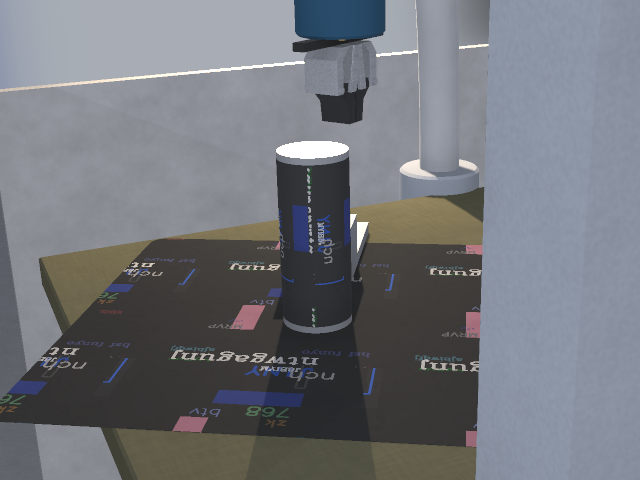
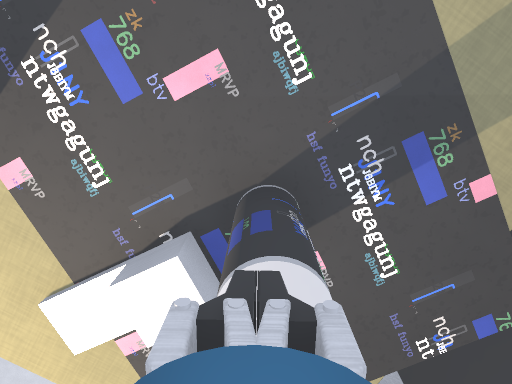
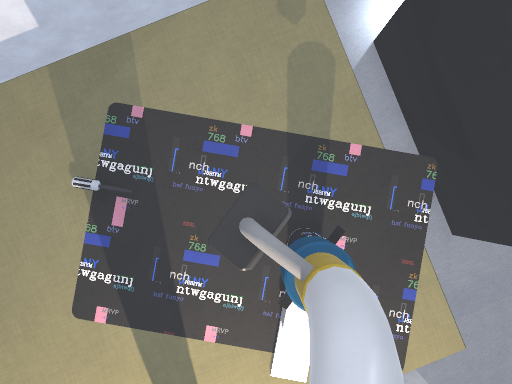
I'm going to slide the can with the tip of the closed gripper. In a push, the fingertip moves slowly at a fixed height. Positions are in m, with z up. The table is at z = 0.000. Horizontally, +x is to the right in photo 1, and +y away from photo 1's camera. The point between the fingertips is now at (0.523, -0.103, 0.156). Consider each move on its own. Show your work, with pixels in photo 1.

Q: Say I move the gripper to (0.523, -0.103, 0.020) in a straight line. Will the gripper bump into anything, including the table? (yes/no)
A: Path of the gripper's tip: (342, 120) to (346, 297)
Height above the table: 0.156 m to 0.020 m
After 0.022 m, a finger hits the can at (329, 149).
Answer: yes

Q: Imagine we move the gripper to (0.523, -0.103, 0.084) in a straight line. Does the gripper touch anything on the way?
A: Path of the gripper's tip: (342, 120) to (344, 216)
Height above the table: 0.156 m to 0.084 m
After 0.022 m, a finger hits the can at (330, 148).
Answer: Yes.

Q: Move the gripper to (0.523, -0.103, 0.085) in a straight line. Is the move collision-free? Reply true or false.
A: Path of the gripper's tip: (342, 120) to (344, 216)
Height above the table: 0.156 m to 0.085 m
After 0.022 m, a finger hits the can at (330, 148).
Answer: false
